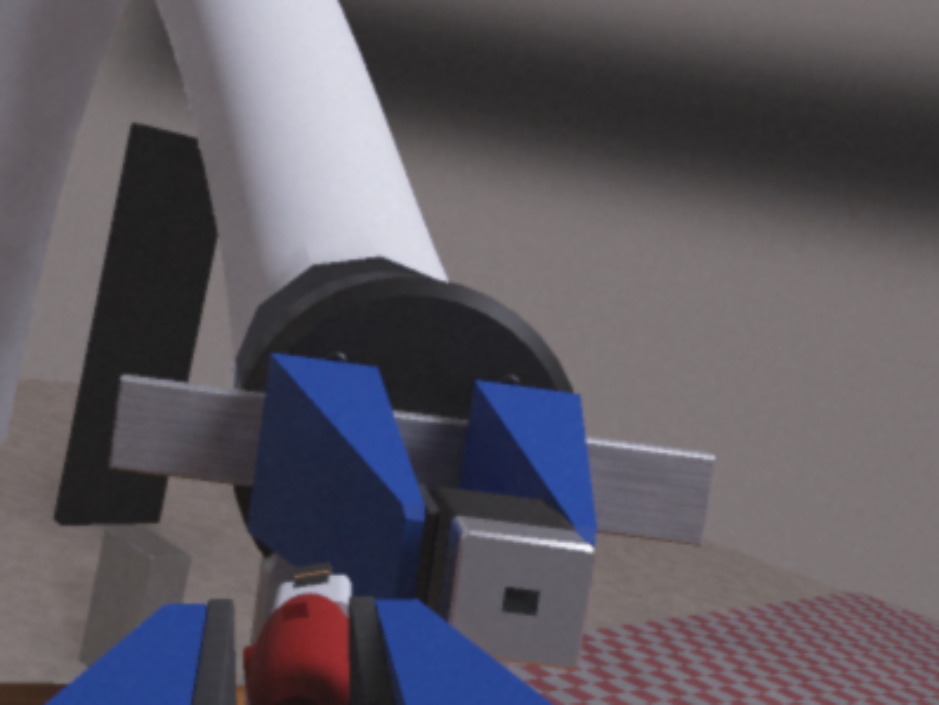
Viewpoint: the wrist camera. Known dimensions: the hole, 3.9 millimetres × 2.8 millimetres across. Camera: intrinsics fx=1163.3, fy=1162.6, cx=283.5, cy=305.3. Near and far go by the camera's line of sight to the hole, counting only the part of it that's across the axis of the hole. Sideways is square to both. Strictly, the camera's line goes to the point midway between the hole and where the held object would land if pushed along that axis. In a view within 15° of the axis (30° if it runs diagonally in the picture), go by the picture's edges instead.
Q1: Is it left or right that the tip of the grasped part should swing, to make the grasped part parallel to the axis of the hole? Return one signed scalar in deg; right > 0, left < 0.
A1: -2
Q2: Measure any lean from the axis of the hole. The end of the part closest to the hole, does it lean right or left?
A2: It leans right.
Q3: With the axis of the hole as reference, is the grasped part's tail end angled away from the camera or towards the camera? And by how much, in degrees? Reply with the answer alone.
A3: Towards, 5°
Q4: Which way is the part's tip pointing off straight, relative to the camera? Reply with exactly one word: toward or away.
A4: away
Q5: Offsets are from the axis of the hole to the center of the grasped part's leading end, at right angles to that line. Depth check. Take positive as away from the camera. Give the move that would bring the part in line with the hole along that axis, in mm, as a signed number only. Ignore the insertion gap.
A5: +13.0
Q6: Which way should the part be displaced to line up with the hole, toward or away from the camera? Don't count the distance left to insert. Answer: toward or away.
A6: away
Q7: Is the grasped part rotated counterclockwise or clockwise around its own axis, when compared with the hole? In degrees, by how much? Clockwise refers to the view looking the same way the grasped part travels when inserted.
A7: Counterclockwise, 17°
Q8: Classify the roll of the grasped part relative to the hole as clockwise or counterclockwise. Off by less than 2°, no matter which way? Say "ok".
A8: Counterclockwise
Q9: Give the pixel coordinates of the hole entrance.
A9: [520, 601]
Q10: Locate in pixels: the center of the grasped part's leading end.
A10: [315, 576]
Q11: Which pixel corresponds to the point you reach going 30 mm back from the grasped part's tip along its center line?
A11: [305, 662]
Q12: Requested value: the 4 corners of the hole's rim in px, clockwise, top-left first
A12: [505, 586], [540, 591], [536, 616], [501, 611]
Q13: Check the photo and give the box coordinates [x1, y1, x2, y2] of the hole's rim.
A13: [501, 586, 540, 616]
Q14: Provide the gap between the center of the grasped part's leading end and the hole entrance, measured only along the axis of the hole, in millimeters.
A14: 4.9 mm
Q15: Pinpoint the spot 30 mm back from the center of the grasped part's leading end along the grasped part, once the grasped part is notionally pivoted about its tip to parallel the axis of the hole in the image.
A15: [330, 684]
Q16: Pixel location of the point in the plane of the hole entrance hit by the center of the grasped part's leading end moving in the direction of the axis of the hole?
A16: [313, 563]
